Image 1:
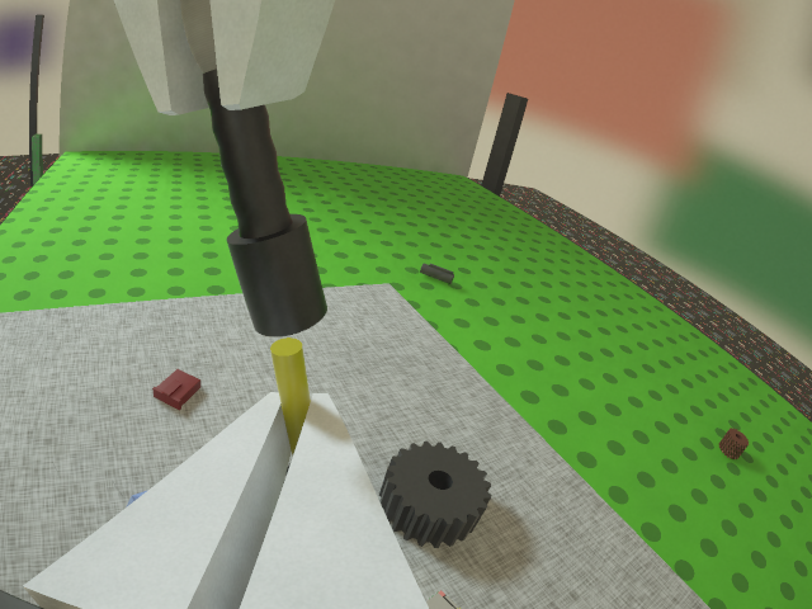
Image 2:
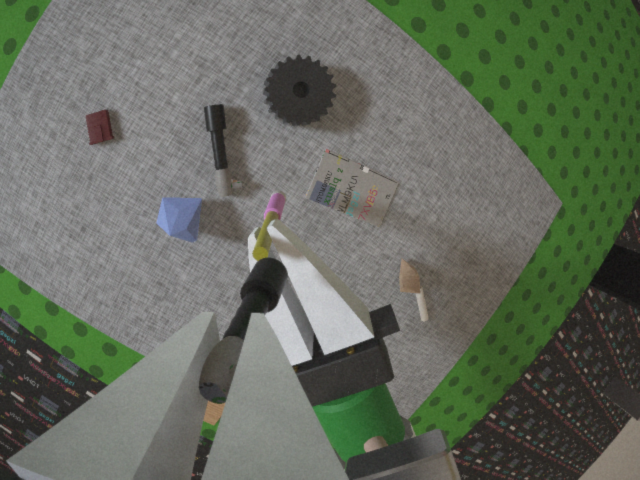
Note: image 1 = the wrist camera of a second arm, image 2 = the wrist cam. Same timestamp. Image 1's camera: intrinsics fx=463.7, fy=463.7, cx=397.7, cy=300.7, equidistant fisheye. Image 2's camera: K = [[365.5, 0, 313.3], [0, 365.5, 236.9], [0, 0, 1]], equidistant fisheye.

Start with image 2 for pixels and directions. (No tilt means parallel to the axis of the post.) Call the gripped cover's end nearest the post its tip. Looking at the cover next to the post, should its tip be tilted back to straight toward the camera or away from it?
Its tip should be tilted back away from the camera.

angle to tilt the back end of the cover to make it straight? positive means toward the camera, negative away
+5°

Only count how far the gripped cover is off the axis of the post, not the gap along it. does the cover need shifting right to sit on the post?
no

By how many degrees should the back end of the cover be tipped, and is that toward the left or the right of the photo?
7°, toward the right.

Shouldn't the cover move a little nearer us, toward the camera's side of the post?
Yes

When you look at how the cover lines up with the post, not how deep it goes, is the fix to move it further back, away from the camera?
No
